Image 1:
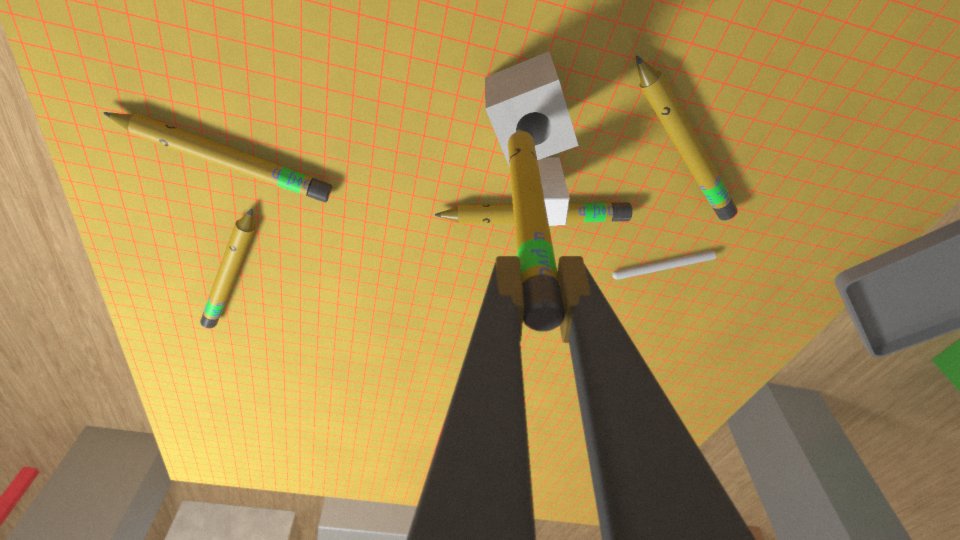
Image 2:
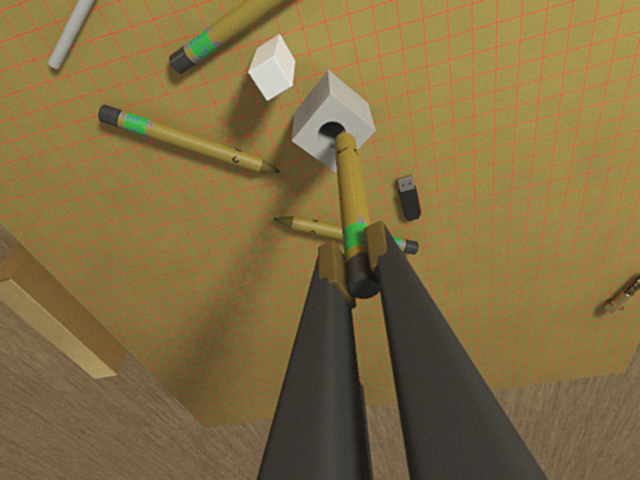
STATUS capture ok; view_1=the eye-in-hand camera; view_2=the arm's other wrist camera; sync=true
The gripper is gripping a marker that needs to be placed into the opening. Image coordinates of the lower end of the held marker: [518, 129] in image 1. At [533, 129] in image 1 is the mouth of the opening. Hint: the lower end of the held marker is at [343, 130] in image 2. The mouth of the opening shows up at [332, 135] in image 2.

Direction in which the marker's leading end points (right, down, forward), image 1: [0.00, -0.65, 0.76]
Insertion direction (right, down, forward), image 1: [0.00, -0.65, 0.76]
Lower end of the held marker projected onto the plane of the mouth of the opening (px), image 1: [518, 128]
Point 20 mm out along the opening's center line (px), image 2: [333, 149]
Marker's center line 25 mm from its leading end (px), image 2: [345, 149]

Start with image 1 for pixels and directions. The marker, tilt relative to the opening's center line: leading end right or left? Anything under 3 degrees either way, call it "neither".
neither

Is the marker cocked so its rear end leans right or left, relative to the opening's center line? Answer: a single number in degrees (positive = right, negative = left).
0

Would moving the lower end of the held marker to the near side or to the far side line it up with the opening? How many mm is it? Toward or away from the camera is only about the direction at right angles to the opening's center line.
2.1 mm to the far side

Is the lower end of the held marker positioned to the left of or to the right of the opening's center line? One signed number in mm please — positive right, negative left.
-7.6

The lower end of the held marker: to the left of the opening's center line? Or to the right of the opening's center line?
Left
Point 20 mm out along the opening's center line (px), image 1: [537, 146]
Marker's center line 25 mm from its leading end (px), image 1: [521, 151]
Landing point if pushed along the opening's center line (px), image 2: [343, 129]
